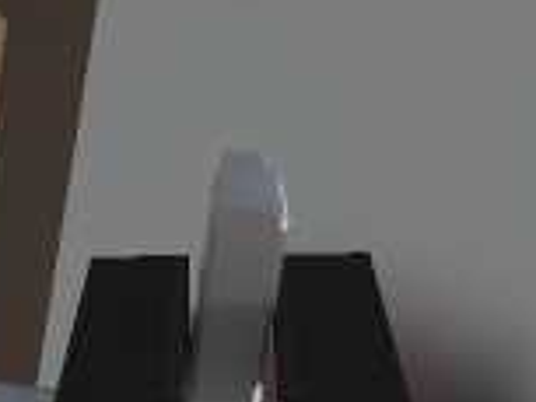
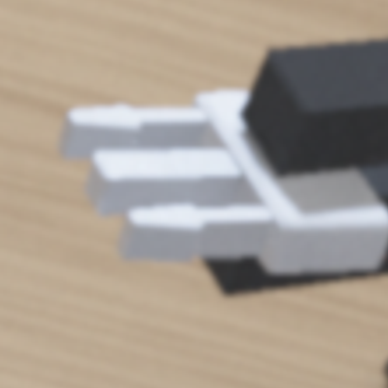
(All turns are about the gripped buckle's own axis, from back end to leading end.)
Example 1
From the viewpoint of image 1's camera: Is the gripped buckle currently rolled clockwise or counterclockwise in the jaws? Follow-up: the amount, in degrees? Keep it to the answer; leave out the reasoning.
9° clockwise
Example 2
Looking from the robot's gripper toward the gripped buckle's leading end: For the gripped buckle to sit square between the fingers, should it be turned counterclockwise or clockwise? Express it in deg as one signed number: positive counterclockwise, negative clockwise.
9
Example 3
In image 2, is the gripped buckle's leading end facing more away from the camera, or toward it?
toward
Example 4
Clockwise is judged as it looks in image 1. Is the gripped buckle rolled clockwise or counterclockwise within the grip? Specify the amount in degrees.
9° clockwise
